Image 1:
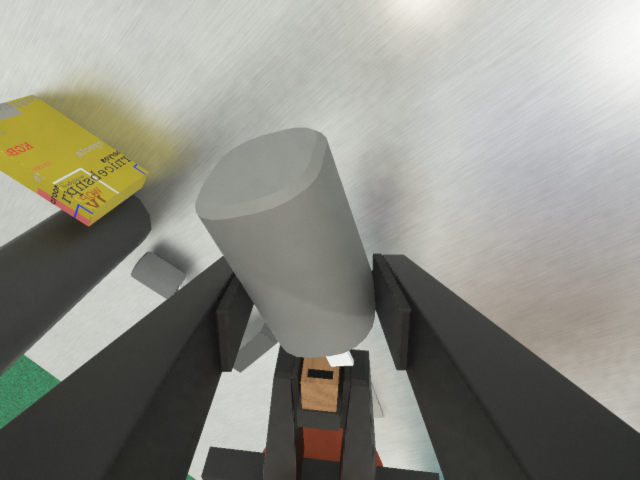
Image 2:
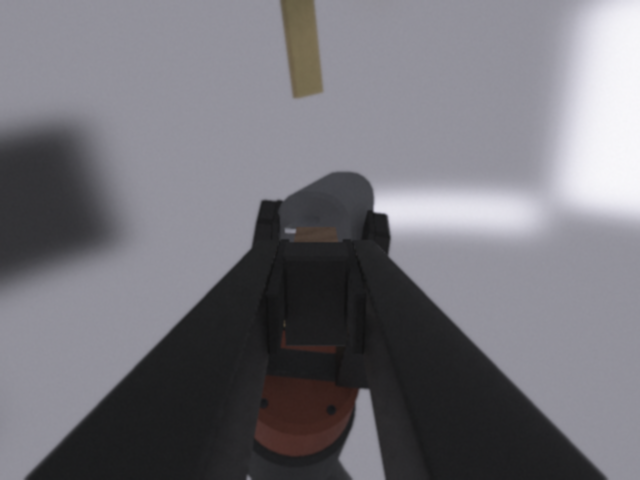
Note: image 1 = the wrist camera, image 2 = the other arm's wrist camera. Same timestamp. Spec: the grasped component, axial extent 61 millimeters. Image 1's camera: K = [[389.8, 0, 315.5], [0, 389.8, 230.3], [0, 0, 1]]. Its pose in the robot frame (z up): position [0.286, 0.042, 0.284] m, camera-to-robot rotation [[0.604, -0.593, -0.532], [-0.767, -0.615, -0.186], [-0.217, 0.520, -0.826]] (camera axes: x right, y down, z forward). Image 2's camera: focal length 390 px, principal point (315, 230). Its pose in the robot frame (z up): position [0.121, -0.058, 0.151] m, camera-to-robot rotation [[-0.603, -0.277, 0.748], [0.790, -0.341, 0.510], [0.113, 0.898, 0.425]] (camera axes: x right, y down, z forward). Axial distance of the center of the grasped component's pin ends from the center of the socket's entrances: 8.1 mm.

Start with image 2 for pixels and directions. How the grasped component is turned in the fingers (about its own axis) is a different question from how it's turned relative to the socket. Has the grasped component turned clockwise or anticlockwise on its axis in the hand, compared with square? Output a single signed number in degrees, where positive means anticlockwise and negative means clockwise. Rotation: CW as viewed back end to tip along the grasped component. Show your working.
Across its tip, its midline runs from (293, 229) to (295, 273)
Square in the fingers, that would run from (297, 229) to (292, 272)
So it's rolled about 9° clockwise
So: -9
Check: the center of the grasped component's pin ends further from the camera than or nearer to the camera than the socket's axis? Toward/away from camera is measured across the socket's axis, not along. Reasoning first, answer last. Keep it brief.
Tip at (294, 251), socket at (315, 258)
Gap along the axis ≈ 8.1 mm
Pushed straight in, it lands at (293, 261)
Its miss has a component of 4.7 px further from the camera
Scale that way ≈ 3.29 px/mm
Offset = 4.7 / 3.29 = 1.4 mm
So: further
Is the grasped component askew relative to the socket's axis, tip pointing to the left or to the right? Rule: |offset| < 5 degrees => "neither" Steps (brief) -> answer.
Tip at (294, 251)
50 mm back along its center line: (338, 211)
If it were straight, that would be at (300, 211)
The difference has a component of 37.7 px to the right
At about 2.37 px/mm, that's 37.7 / 2.37 = 15.9 mm
Its back end leans asin(15.9 / 50) = 19° that way, so its tip points to the left
So: left
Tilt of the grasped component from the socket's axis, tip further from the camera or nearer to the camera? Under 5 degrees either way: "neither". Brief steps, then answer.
Tip at (294, 251)
50 mm back along its center line: (338, 211)
If it were straight, that would be at (300, 211)
The difference has a component of 4.5 px nearer to the camera
At about 2.3 px/mm, that's 4.5 / 2.3 = 2.0 mm
Its back end leans asin(2.0 / 50) = 2° that way, so its tip points further from the camera
So: neither
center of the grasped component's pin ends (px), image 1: (344, 344)
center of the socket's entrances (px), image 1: (322, 354)
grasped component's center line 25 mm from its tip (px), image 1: (317, 286)
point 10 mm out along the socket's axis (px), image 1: (322, 335)
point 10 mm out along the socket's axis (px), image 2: (315, 246)
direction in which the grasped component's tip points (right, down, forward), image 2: [-0.32, 0.29, -0.90]
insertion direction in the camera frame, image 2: [0.00, 0.29, -0.96]
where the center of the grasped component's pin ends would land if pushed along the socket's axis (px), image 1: (343, 359)
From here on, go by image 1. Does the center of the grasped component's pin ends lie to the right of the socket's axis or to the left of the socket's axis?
right
